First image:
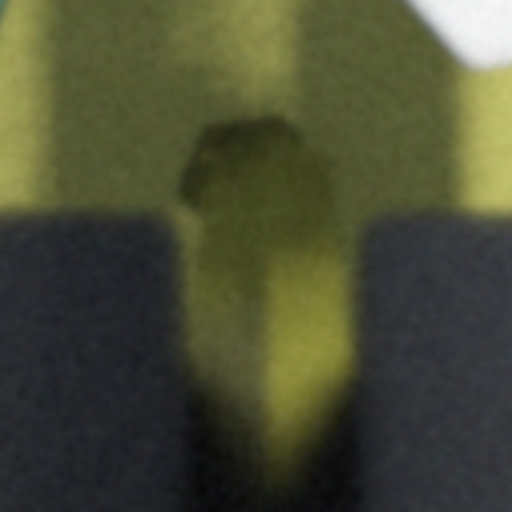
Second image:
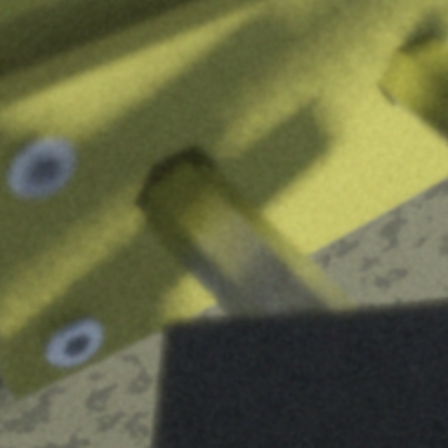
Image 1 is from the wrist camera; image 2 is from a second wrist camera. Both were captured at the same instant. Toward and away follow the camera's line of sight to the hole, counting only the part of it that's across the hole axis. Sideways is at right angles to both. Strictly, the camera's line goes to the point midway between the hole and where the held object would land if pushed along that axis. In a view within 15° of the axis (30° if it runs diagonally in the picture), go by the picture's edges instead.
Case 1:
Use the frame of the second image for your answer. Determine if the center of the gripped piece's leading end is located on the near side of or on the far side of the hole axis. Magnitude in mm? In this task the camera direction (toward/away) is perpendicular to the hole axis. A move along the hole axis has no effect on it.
Far side, 0.7 mm
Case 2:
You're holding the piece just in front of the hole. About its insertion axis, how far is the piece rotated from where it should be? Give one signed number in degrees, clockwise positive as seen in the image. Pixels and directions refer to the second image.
-21°
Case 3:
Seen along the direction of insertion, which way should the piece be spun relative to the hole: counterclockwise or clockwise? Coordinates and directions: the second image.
It should be spun clockwise.
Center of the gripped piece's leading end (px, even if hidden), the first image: (268, 188)
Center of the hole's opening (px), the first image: (253, 181)
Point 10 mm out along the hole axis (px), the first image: (252, 262)
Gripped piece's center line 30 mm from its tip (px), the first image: (269, 476)
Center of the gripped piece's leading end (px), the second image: (178, 192)
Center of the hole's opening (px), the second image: (176, 184)
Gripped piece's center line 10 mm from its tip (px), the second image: (254, 272)
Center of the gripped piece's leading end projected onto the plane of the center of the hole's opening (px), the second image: (176, 191)
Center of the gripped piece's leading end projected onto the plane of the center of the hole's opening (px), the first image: (268, 187)
